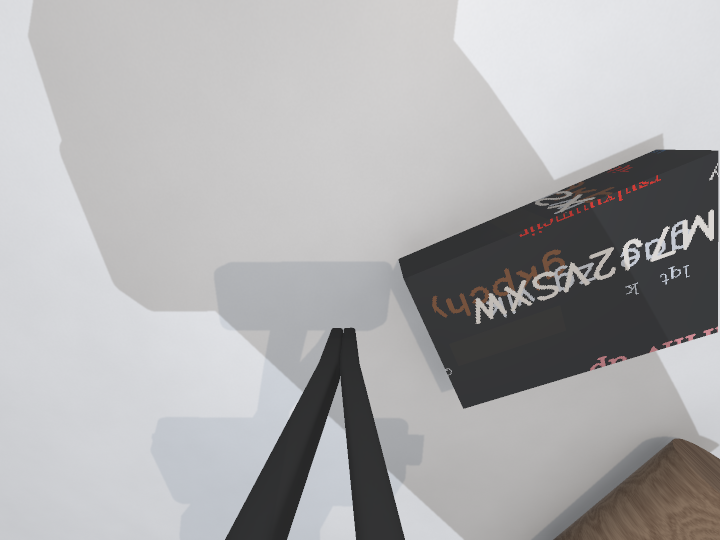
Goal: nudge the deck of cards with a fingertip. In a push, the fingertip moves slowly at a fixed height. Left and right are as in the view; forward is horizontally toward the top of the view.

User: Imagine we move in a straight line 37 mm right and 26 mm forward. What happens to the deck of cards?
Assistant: It slides, and turns clockwise by about 15° (seen from above).
